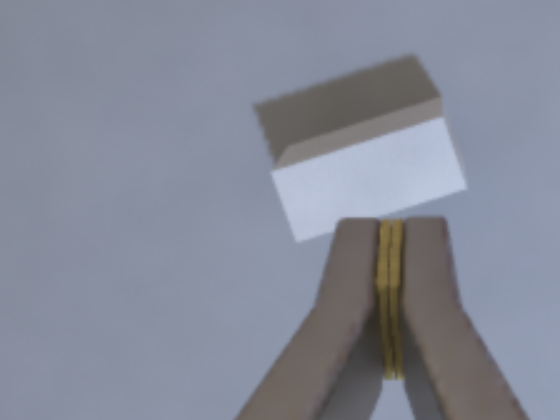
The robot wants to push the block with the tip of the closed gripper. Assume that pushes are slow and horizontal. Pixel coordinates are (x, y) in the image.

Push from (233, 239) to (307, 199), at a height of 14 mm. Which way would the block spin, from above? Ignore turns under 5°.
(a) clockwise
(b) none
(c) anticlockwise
b
